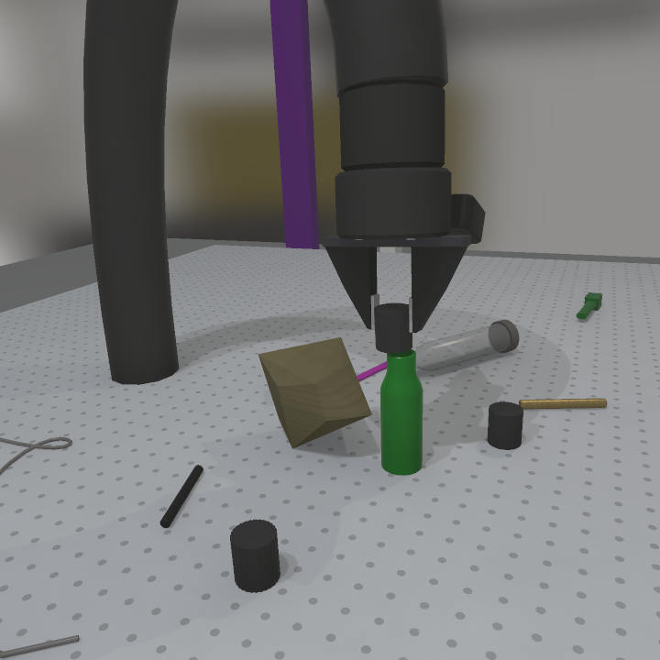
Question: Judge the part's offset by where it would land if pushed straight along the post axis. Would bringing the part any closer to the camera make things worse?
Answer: No

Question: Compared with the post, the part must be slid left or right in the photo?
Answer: Right

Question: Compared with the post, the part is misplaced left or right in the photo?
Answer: Left

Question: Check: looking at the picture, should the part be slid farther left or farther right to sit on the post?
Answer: Farther right
